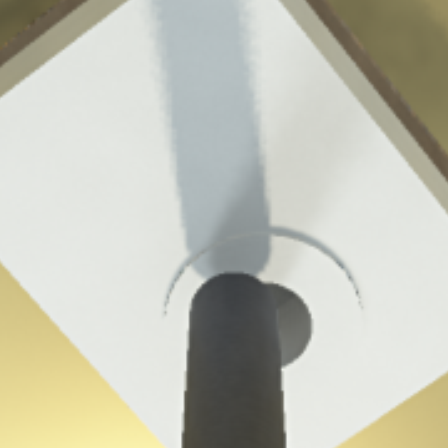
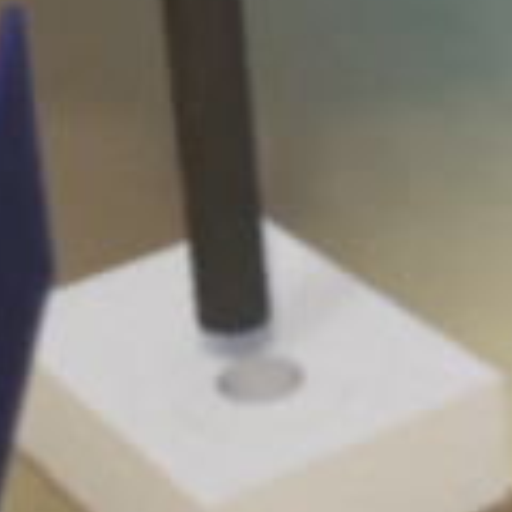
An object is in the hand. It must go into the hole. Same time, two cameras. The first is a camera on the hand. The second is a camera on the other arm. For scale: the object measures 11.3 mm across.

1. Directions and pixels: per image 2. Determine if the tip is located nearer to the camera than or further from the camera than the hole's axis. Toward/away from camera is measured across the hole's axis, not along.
Further

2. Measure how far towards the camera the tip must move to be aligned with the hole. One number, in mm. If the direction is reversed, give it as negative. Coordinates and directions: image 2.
6.3

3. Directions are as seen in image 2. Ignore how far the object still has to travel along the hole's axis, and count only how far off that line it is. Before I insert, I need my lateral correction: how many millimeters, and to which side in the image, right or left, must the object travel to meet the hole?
3.0 mm, right

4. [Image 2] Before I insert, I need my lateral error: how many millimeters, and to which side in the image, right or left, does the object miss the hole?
3.0 mm, left

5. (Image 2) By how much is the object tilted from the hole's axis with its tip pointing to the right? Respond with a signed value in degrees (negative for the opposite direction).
0.0
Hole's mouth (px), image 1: (263, 327)
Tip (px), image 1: (233, 312)
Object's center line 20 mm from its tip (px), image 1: (233, 389)
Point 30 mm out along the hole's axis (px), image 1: (268, 444)
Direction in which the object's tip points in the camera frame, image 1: [0.00, -0.30, 0.95]
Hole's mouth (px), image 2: (260, 379)
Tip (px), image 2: (233, 316)
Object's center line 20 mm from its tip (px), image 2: (221, 195)
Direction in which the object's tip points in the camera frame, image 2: [0.05, 0.91, 0.42]
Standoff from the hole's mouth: 7.5 mm
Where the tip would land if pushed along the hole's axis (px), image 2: (237, 359)
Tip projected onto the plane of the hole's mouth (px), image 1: (233, 287)
